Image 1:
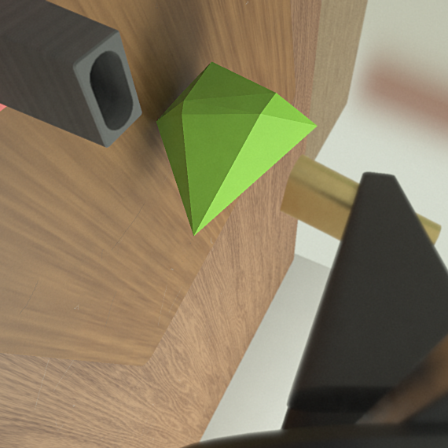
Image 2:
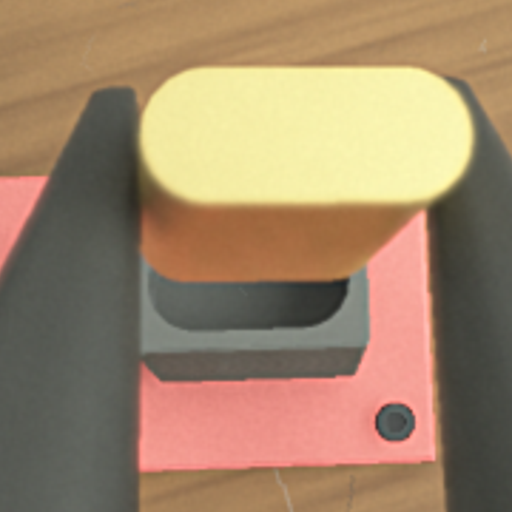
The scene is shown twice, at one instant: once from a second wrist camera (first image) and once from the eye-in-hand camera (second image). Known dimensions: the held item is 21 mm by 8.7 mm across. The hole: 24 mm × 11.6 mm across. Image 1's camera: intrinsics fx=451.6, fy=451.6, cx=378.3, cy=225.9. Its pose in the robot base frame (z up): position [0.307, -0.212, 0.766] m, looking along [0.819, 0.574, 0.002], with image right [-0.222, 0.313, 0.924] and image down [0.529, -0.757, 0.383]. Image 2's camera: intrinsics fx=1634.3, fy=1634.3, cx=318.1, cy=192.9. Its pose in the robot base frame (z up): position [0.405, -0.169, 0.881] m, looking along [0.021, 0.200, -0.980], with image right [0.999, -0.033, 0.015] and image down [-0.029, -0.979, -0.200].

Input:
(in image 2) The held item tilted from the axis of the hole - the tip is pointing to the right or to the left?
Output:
left

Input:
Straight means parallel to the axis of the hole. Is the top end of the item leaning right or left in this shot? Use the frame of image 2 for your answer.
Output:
Right.

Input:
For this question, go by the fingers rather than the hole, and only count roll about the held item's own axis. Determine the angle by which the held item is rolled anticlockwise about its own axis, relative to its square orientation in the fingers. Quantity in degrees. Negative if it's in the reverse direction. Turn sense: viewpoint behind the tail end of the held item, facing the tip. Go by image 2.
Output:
0

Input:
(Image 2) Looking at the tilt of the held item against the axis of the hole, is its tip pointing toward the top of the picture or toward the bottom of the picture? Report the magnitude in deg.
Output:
1° up

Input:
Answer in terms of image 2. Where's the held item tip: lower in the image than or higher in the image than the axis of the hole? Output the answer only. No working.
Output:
lower

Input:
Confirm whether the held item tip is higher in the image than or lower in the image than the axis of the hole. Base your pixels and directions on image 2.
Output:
lower
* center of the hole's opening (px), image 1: (113, 92)
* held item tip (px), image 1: (291, 183)
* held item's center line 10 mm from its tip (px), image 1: (325, 201)
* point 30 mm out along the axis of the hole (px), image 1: (219, 136)
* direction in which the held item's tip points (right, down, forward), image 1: [-0.89, -0.45, -0.07]
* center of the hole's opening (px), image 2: (248, 281)
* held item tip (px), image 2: (259, 231)
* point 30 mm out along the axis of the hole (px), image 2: (240, 237)
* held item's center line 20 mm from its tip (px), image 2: (280, 189)
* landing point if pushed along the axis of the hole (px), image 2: (268, 309)
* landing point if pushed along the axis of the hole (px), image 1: (106, 107)
